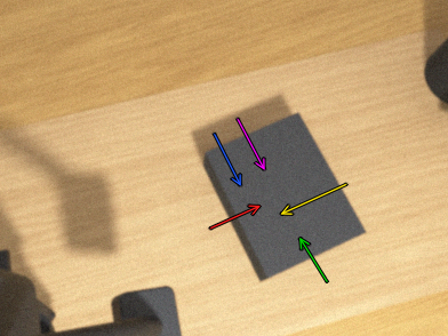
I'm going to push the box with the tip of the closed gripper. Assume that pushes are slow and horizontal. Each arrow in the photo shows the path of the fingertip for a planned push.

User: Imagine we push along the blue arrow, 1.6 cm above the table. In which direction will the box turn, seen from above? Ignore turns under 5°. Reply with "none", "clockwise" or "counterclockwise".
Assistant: counterclockwise

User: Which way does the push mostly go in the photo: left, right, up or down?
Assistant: down

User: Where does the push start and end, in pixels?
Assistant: From (214, 133) to (240, 184)
